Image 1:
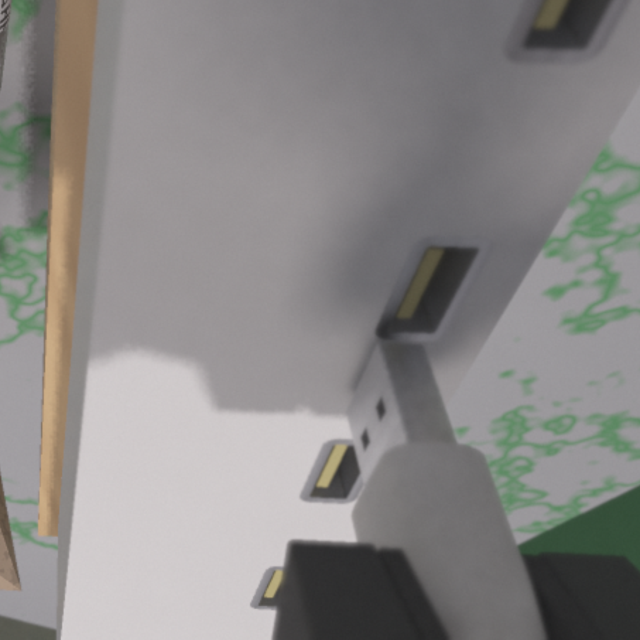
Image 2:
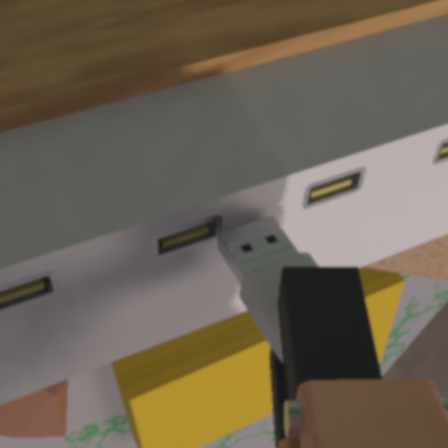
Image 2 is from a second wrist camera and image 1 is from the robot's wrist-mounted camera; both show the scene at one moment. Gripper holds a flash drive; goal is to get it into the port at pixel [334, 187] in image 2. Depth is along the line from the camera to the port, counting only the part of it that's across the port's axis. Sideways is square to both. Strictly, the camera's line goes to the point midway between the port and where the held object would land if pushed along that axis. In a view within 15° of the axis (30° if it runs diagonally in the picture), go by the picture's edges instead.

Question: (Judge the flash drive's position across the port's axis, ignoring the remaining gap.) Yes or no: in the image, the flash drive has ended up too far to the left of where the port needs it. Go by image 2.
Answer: Yes

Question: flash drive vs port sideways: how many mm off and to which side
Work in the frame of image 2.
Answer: 19 mm, left

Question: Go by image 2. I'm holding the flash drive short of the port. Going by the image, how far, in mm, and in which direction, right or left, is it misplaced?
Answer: 19 mm, left
